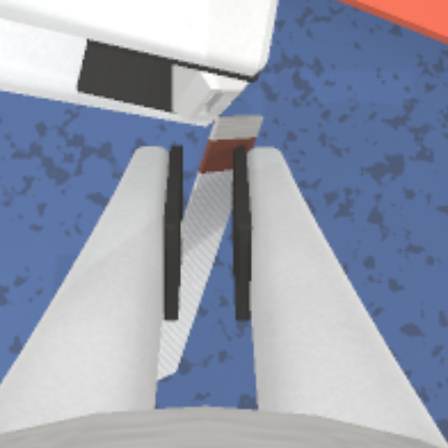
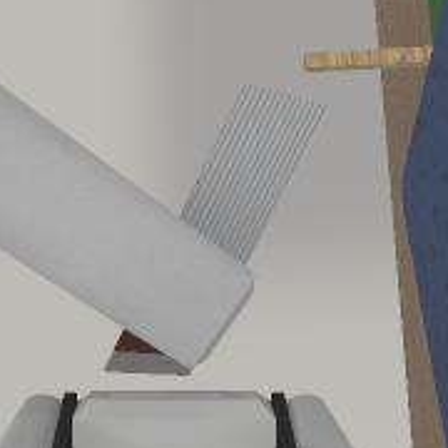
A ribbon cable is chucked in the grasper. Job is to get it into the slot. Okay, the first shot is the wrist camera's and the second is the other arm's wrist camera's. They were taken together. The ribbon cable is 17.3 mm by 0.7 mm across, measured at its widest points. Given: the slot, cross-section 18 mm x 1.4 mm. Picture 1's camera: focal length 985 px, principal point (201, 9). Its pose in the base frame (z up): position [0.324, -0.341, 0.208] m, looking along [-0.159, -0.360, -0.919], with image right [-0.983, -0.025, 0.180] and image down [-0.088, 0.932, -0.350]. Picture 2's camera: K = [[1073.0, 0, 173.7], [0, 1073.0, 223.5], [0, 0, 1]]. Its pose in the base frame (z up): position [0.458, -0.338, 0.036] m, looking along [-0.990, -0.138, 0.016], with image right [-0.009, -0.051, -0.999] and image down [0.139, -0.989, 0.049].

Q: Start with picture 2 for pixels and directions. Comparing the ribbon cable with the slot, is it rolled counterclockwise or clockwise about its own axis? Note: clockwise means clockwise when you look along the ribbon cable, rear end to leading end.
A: counterclockwise
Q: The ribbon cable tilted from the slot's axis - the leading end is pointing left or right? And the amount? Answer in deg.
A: 24 degrees left
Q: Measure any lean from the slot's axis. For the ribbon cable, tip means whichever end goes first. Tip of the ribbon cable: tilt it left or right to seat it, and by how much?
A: Right by 24°
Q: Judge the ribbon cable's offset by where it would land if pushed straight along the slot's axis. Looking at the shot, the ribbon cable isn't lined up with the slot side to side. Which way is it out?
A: Left
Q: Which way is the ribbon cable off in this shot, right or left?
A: It's off to the left.
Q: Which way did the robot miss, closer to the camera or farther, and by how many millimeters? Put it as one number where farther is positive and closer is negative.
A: +4.7 mm
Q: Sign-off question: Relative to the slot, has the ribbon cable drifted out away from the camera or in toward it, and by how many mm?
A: Out away from the camera, 4.7 mm
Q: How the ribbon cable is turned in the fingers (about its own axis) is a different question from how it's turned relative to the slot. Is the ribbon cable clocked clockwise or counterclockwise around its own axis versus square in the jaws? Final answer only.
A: counterclockwise
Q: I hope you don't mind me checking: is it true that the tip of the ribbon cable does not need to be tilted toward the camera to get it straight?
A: No
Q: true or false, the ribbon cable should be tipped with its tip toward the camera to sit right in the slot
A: true
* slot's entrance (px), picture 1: (211, 104)
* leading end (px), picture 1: (241, 116)
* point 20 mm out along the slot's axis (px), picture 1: (211, 219)
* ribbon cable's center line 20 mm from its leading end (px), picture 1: (205, 222)
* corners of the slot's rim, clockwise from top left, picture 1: (217, 93), (225, 93), (206, 115), (199, 114)
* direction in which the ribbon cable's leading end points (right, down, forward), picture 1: [0.31, -0.95, -0.08]
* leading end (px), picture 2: (147, 372)
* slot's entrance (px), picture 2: (164, 395)
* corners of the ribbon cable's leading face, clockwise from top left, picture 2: (103, 369), (186, 373), (188, 375), (105, 371)
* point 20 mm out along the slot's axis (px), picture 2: (164, 270)
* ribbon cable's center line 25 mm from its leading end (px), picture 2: (213, 243)
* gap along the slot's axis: 2.5 mm
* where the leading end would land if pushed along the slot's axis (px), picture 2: (147, 387)
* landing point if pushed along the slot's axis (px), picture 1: (241, 102)
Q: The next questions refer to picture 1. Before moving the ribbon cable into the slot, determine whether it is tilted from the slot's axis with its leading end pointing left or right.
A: right
